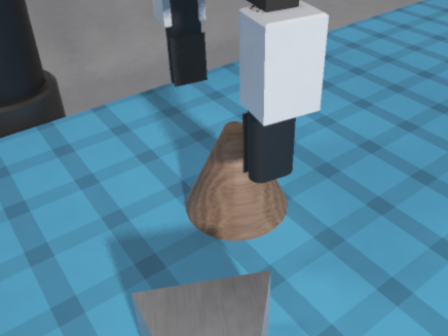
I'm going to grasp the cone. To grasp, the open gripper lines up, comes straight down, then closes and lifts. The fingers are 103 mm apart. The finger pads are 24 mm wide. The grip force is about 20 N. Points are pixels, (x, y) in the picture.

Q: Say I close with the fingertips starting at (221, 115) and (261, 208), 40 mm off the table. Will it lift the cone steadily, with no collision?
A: Yes
